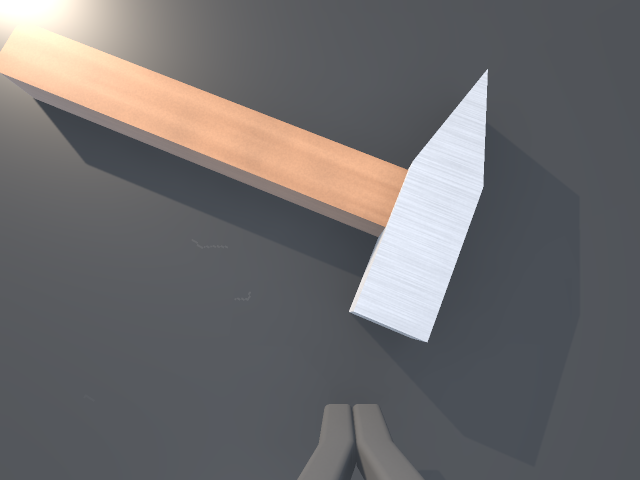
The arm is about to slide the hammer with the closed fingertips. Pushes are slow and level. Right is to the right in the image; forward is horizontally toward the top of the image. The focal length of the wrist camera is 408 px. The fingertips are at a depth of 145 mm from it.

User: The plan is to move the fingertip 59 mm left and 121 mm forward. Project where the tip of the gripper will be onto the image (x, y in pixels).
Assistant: (204, 105)

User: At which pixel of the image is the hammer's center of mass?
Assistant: (400, 214)

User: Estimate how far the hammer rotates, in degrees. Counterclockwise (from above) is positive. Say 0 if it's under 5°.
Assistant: -17

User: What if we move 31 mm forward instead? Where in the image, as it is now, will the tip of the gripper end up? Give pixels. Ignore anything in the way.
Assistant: (351, 329)

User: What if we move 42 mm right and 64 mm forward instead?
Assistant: (460, 241)
